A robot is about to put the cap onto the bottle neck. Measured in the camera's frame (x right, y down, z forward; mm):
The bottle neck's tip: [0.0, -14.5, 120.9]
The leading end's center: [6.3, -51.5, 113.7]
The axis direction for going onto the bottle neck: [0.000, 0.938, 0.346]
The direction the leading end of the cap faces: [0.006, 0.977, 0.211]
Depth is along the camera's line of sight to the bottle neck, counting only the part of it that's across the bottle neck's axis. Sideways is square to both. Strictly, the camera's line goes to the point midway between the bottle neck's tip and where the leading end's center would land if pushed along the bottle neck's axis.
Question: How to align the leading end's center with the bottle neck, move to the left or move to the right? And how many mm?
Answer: Left, 6.1 mm
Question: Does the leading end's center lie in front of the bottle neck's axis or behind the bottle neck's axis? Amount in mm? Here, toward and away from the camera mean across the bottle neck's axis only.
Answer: Behind, 6.2 mm
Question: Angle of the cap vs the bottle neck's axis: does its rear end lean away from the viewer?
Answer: Yes
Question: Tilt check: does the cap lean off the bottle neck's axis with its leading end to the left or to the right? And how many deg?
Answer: Right, 1°
